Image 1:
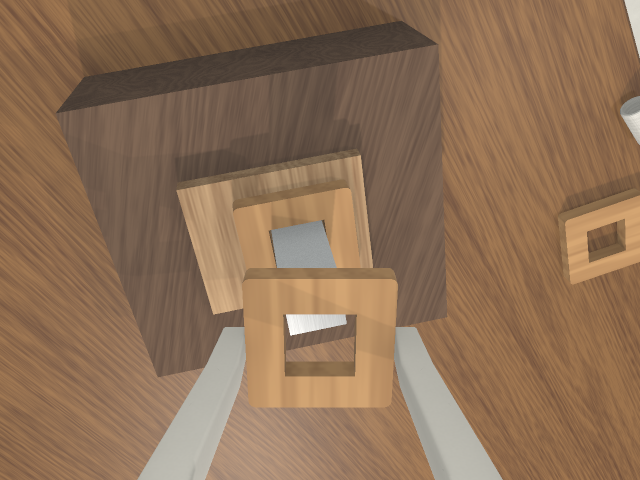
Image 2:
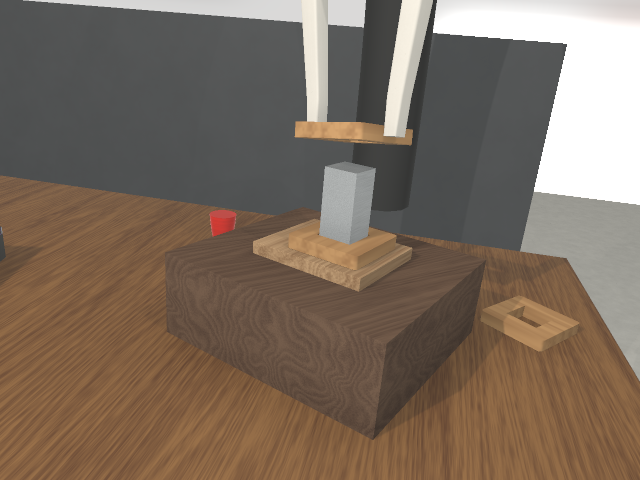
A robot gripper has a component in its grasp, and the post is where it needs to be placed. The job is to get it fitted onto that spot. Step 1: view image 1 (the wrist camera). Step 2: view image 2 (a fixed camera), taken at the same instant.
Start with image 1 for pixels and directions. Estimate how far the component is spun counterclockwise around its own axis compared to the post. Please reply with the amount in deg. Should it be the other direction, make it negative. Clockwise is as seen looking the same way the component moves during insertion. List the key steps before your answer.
Across its leading end, its midline runs from (248,332) to (391,332)
Matched to the post, that would run from (249,341) to (391,323)
So it's rolled about 9° clockwise
=> -9
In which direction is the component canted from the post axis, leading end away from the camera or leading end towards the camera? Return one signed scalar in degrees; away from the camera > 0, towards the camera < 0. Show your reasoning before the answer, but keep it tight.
Leading end at (319,332)
10 mm back along its center line: (319,348)
If it were straight, that would be at (324,351)
The difference has a component of 3.8 px towards the camera
At about 2.31 px/mm, that's 3.8 / 2.31 = 1.6 mm
Its tail end leans asin(1.6 / 10) = 9° that way, so its leading end points away from the camera
=> 9
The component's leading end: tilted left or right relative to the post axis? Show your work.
Leading end at (319,332)
10 mm back along its center line: (319,348)
If it were straight, that would be at (324,351)
The difference has a component of 3.6 px left
At about 3.04 px/mm, that's 3.6 / 3.04 = 1.2 mm
Its tail end leans asin(1.2 / 10) = 7° that way, so its leading end points right
=> right
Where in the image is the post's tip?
(314,307)
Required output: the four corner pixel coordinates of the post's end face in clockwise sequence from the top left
(280,289), (339,277), (346,323), (290,335)
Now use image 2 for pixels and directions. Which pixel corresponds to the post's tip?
(350,167)
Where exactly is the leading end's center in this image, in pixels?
(353,141)
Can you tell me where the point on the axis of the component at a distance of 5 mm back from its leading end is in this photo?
(354,132)
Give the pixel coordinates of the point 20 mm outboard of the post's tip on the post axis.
(354,133)
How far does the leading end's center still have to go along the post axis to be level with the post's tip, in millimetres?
15.2 mm
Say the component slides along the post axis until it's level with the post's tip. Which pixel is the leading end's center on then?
(350,167)
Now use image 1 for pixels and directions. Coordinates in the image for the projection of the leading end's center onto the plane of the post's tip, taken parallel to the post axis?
(313,306)
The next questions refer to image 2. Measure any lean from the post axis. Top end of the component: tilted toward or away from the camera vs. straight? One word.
away
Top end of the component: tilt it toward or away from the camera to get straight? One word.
toward
